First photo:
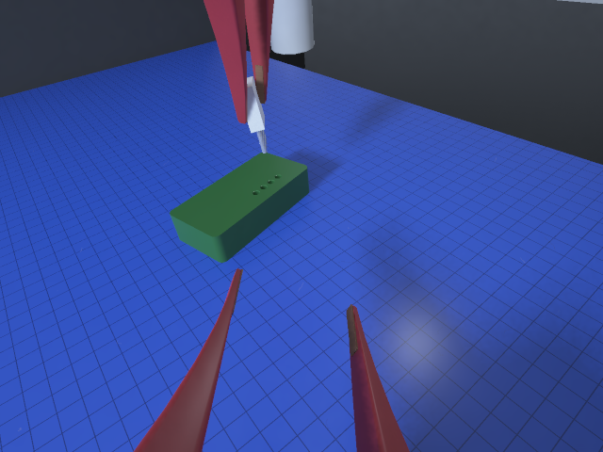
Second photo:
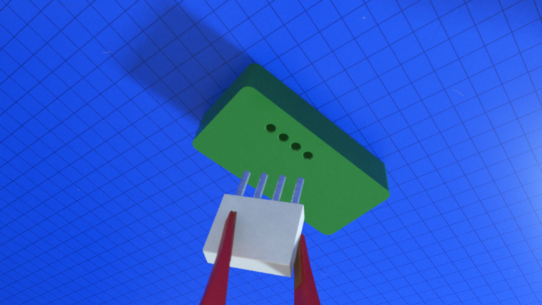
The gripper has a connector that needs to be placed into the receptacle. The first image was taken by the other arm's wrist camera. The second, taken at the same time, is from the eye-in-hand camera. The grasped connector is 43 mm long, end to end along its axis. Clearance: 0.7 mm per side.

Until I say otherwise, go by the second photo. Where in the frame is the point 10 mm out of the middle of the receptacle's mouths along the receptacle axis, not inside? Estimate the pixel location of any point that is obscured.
[287, 155]
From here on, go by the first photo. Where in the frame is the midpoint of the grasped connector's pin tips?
[264, 146]
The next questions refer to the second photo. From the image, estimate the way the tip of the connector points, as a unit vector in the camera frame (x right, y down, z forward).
[0.23, -0.72, 0.66]
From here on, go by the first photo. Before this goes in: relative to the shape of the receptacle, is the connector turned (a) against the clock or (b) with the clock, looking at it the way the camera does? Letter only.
a
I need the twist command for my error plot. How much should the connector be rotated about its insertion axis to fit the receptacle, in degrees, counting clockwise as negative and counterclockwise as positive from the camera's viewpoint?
-44°
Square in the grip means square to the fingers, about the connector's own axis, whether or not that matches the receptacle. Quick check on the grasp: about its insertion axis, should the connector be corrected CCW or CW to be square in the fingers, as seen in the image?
CW
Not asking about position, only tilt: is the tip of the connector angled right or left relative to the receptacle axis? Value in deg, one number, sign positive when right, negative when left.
7
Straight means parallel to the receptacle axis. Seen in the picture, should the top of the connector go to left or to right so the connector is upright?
right
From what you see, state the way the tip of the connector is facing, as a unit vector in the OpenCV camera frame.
[0.23, 0.83, 0.52]
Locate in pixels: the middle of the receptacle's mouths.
[267, 184]
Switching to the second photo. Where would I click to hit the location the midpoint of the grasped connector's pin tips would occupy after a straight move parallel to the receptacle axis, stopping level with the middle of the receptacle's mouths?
[278, 138]
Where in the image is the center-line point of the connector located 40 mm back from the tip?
[248, 257]
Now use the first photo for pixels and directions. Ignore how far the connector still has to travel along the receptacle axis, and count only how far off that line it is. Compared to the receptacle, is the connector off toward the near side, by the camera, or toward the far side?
Toward the far side, 5 mm.
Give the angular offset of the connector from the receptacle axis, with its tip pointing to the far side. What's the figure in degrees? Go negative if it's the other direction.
-9
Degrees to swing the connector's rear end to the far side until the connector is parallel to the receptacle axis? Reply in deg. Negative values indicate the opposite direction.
-9
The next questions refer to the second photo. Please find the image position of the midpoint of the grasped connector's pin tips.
[273, 176]
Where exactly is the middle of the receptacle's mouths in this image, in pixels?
[289, 142]
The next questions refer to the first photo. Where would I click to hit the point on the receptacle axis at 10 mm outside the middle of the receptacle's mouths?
[265, 172]
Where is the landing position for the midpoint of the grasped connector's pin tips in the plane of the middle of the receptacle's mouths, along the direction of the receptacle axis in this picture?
[270, 180]
